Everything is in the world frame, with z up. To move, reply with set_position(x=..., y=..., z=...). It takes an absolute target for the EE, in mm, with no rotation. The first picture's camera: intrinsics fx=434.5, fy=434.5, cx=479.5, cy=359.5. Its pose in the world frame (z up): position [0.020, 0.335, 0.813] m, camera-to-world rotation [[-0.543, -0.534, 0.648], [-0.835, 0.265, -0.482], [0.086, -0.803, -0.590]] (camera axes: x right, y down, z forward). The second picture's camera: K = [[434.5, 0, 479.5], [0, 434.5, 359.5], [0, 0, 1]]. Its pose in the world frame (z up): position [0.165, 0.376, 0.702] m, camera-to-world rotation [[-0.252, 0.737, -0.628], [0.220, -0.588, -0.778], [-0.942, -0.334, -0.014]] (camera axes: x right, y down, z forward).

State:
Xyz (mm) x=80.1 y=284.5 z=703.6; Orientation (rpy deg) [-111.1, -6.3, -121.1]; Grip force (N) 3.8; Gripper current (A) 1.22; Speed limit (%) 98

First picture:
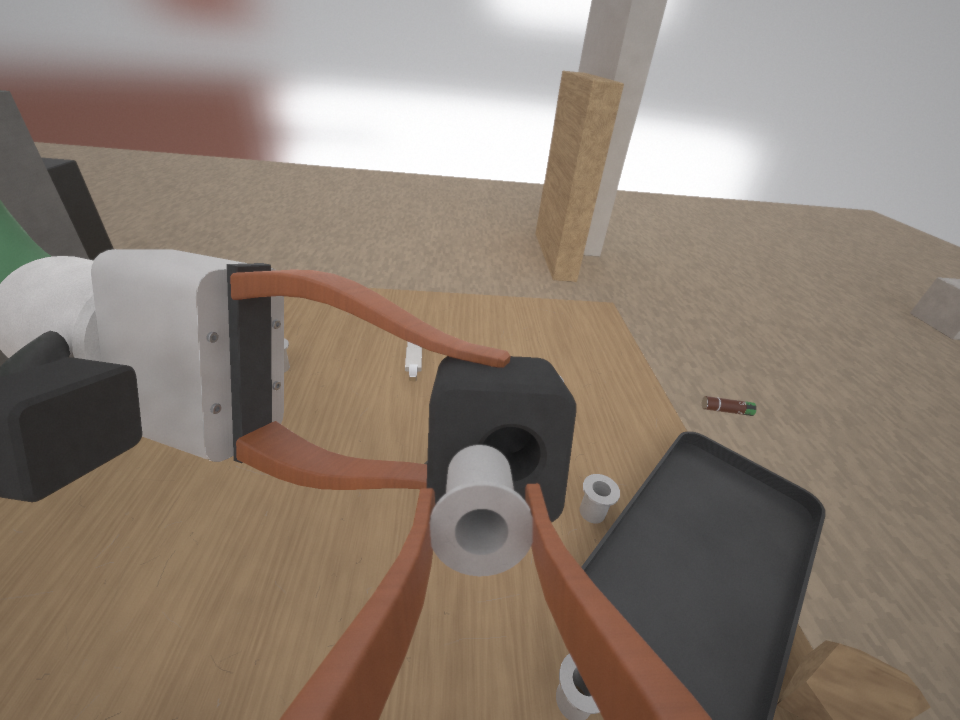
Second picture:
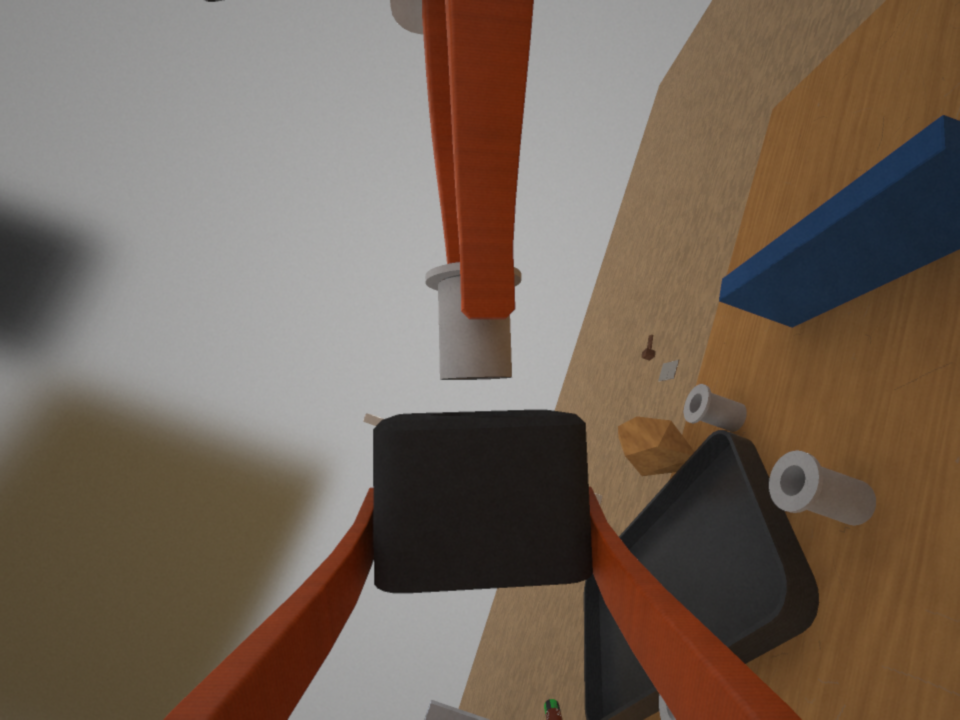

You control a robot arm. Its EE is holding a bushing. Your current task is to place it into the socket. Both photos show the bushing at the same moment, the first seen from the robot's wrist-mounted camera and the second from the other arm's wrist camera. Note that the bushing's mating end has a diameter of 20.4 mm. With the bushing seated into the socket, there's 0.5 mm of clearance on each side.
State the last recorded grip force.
3.8 N
